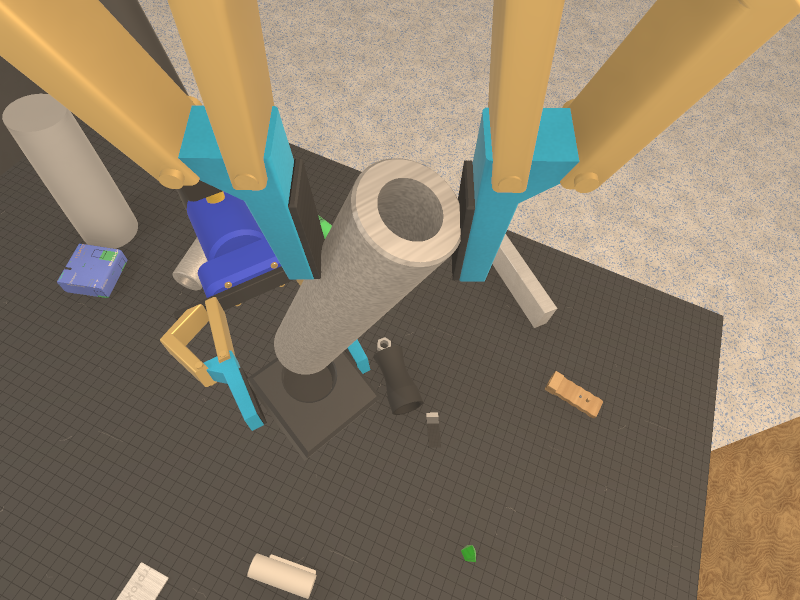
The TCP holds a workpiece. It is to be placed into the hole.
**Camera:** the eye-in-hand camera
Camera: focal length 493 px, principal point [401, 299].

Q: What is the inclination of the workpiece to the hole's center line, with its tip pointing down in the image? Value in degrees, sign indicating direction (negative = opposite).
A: 0

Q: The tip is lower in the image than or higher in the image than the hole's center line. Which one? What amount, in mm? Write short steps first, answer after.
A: Tip at [305, 344], hole at [309, 375]
Gap along the axis ≈ 50.5 mm
Pushed straight in, it lands at [301, 366]
Its miss has a component of 7.9 px up in the image
Scale that way ≈ 1.73 px/mm
Offset = 7.9 / 1.73 = 4.6 mm
Answer: Higher, 4.6 mm

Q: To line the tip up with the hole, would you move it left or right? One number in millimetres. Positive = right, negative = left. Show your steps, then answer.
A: Tip at [305, 344], hole at [309, 375]
Gap along the axis ≈ 50.5 mm
Pushed straight in, it lands at [301, 366]
Its miss has a component of 8.5 px left
Scale that way ≈ 1.77 px/mm
Offset = 8.5 / 1.77 = 4.8 mm
Answer: 4.8

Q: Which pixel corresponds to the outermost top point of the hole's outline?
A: [311, 350]

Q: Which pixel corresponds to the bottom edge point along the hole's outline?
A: [307, 401]

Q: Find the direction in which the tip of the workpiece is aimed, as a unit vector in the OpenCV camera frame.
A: [-0.36, 0.32, 0.88]
